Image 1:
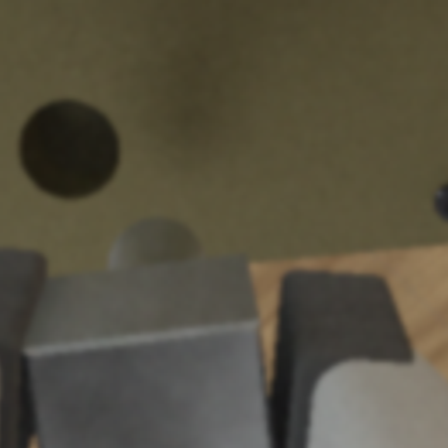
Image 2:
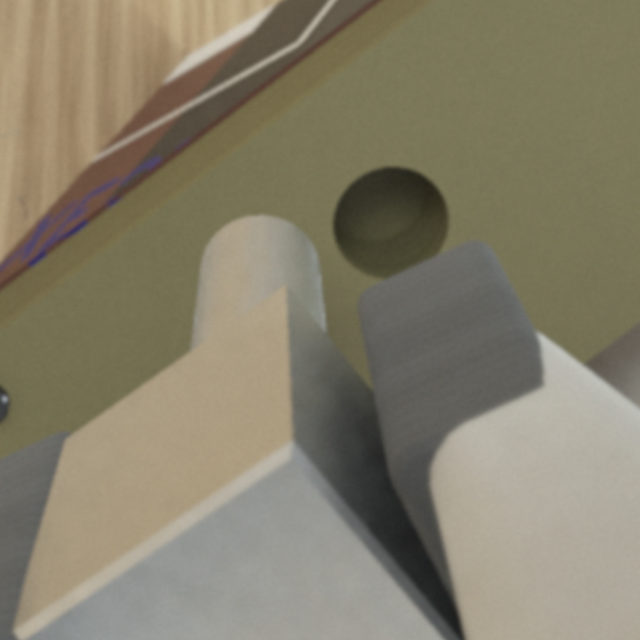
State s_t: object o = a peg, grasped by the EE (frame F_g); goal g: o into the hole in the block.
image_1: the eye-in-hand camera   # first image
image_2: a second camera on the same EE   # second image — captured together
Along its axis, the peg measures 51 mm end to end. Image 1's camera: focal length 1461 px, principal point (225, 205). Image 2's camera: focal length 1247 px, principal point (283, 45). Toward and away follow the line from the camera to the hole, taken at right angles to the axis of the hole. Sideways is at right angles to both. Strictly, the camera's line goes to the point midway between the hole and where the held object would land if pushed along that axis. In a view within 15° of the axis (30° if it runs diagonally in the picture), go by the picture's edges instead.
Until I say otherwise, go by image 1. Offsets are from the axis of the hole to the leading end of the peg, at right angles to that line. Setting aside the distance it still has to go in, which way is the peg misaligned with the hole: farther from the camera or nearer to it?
Farther

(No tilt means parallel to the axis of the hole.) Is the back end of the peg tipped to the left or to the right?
right

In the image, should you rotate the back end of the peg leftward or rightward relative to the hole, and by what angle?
Leftward, 4.2°

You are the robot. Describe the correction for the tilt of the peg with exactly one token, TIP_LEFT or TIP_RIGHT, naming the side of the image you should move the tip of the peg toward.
TIP_RIGHT

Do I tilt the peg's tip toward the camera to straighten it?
Yes.

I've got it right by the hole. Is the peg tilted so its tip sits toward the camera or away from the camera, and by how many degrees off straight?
Tip away from the camera, 3.4°

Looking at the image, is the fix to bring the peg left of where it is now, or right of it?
The fix is to bring it left.

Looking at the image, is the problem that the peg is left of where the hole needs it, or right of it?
It's right of it.
